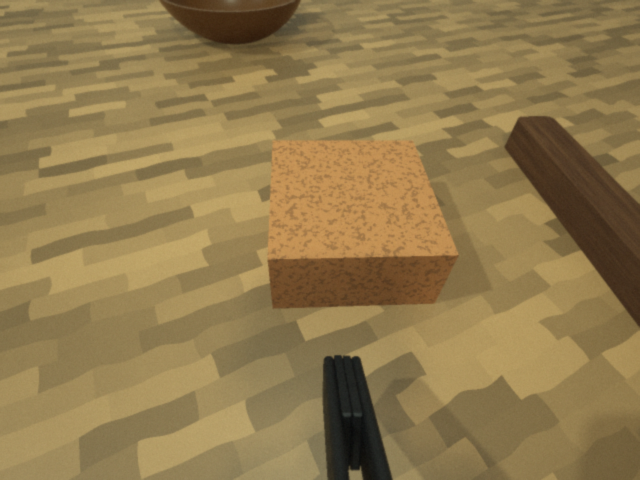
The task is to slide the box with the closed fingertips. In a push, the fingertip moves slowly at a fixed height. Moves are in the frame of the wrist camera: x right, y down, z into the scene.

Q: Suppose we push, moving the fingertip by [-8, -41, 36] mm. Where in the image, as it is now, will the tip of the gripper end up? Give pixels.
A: [316, 246]

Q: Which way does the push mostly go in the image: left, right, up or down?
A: up

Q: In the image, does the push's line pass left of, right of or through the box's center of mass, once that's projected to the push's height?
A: Left of it

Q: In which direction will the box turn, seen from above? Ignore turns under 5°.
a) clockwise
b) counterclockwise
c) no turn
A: a

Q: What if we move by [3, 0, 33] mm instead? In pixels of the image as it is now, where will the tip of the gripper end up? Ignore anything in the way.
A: [344, 347]

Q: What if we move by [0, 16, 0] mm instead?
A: [341, 428]

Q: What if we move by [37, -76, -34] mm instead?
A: [514, 92]

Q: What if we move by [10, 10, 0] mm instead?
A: [372, 410]

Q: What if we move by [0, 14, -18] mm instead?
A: [344, 456]

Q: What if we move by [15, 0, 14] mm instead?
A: [380, 364]

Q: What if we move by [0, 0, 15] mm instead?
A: [338, 362]

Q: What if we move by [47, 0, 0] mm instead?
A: [492, 378]
